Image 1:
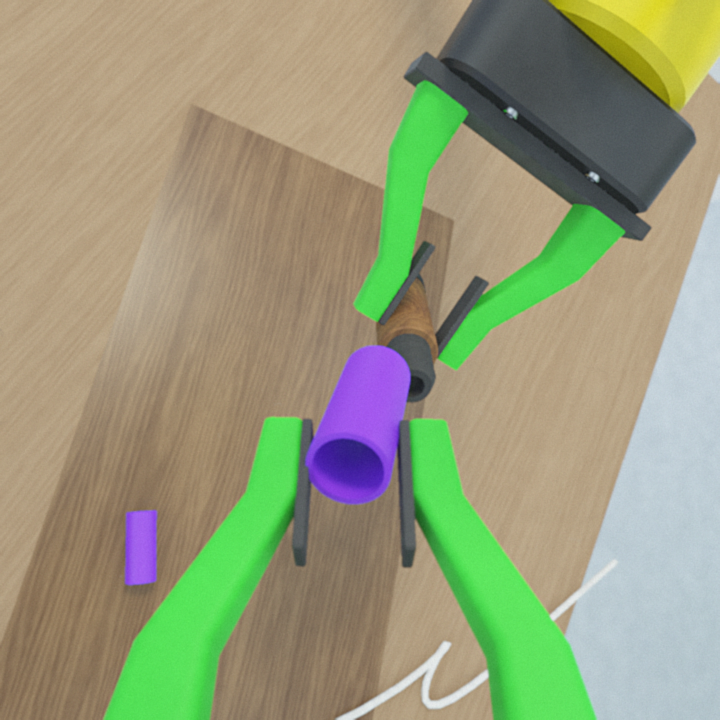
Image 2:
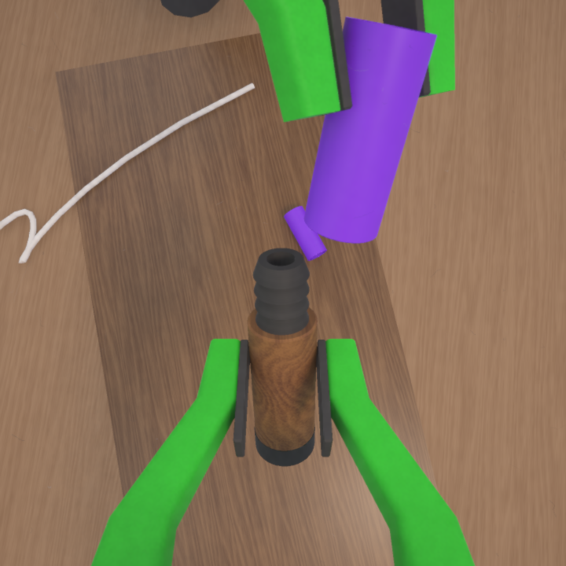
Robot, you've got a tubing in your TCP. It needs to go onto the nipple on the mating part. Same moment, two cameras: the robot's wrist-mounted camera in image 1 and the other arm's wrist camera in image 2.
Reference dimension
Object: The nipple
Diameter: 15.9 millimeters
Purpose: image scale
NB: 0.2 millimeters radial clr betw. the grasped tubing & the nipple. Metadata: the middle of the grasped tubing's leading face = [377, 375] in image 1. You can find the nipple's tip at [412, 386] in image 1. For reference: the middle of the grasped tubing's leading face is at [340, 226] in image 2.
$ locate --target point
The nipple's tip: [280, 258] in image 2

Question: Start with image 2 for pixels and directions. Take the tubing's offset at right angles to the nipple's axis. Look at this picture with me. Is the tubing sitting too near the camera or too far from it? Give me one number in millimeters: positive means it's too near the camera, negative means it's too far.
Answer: +1.8 mm
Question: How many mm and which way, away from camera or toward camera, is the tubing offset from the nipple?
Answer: 1.8 mm toward the camera.
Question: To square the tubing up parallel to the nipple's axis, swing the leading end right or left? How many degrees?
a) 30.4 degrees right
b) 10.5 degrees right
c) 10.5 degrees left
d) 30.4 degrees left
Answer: b
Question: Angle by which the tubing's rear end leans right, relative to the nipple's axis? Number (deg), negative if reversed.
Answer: 10.5
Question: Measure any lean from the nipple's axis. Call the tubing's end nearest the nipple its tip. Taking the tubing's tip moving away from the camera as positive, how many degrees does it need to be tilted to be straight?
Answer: 1.9°
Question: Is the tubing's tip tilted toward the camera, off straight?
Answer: Yes.
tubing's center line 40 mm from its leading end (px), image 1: [352, 454]
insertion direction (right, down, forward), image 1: [0.00, -0.51, 0.86]
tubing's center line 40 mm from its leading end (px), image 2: [383, 55]
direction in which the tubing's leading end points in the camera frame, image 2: [-0.17, 0.84, 0.51]
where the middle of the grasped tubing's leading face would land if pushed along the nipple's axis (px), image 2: [338, 262]
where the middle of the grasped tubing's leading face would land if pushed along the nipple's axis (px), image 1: [376, 356]
